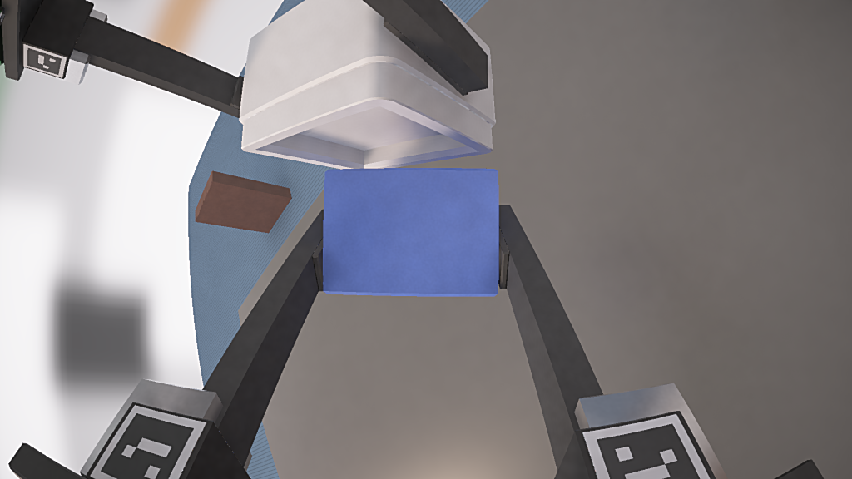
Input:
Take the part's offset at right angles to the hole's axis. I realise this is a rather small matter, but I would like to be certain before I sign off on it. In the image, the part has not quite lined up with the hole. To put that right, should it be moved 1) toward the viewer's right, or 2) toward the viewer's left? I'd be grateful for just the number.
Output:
2
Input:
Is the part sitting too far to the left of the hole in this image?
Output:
No
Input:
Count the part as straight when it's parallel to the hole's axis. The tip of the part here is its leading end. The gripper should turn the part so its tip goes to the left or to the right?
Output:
So the tip goes to the left.
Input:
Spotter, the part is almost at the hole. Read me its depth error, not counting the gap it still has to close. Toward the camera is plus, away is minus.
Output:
-5.7 mm
